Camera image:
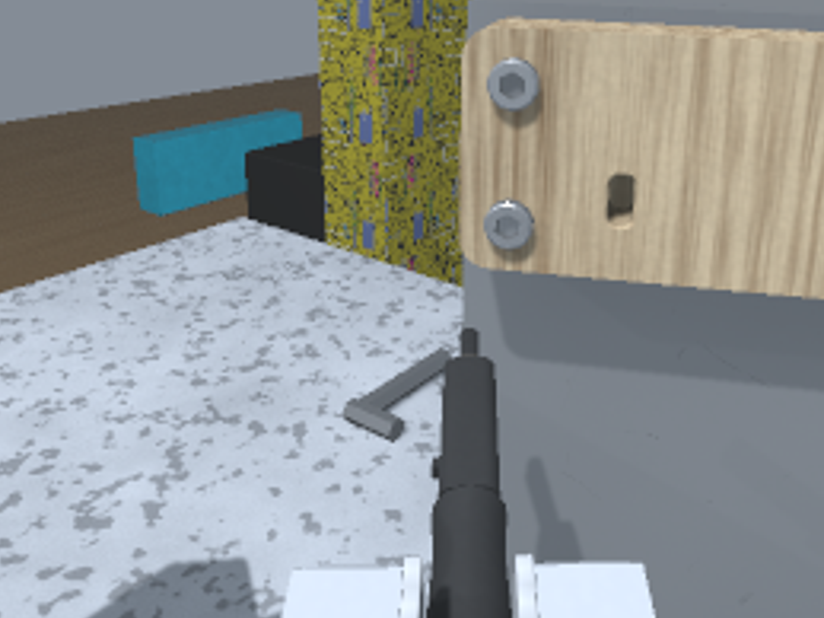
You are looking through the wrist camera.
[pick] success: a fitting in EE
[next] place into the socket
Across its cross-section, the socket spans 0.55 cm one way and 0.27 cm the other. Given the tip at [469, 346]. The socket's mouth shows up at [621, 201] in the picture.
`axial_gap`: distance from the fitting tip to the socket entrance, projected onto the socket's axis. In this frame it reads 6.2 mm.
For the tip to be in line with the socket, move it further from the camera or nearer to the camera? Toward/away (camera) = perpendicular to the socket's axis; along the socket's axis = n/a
nearer

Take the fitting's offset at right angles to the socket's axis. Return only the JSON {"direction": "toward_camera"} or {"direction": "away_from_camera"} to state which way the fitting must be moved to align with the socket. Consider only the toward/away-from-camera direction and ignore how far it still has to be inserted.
{"direction": "toward_camera"}

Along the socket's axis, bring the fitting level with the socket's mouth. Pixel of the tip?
[480, 320]

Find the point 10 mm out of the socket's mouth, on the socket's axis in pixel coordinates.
[619, 235]

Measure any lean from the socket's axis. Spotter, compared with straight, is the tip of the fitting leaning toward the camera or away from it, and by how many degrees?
Toward the camera, 7°

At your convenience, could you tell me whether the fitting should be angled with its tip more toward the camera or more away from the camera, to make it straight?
Away

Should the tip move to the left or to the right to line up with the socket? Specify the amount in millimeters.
11.1 mm right

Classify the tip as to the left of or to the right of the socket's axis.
left

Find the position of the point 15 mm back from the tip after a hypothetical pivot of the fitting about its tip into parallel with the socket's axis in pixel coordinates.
[435, 428]

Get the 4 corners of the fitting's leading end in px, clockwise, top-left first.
[459, 327], [479, 327], [478, 364], [460, 365]

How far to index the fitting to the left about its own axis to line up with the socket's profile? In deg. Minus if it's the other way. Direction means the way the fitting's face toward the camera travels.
0

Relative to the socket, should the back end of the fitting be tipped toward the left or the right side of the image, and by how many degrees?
Toward the left side, 13 degrees

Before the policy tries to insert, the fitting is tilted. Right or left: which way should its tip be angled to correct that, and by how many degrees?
Right, 13 degrees

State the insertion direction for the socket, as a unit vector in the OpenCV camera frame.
[0.16, -0.28, 0.95]

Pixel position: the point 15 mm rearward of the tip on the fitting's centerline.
[469, 454]

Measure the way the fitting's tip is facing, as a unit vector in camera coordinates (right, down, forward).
[-0.04, -0.44, 0.90]
